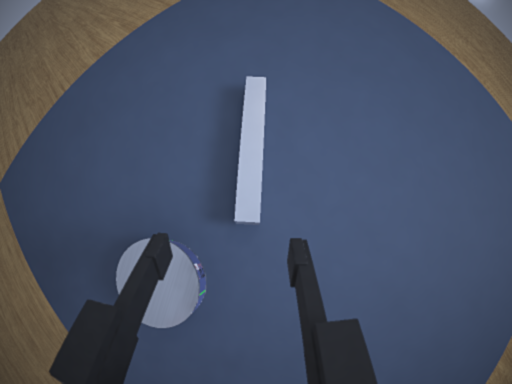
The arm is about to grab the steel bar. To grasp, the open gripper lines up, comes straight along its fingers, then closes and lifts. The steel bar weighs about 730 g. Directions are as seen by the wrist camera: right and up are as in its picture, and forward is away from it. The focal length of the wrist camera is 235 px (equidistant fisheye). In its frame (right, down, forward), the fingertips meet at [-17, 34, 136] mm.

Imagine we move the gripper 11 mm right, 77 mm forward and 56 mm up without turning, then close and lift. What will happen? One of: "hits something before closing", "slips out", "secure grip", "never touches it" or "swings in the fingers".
never touches it
